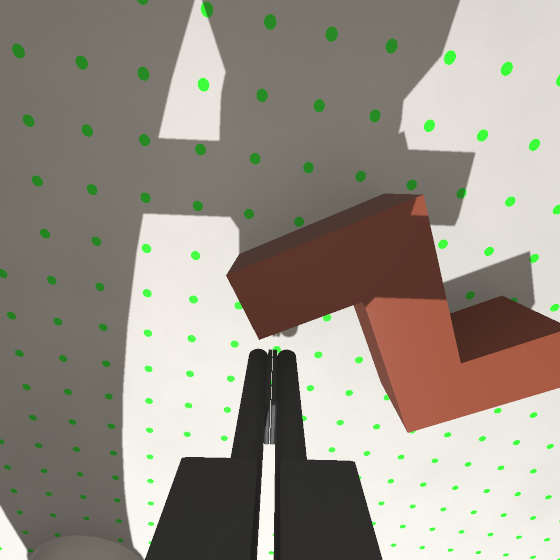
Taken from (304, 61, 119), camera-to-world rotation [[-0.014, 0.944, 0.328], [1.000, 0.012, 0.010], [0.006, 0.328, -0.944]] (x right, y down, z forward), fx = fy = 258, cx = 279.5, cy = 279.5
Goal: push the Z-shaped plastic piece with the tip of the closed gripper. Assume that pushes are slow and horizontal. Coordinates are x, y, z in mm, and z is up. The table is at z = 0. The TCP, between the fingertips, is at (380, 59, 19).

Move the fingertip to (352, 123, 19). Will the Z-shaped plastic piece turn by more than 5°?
No.
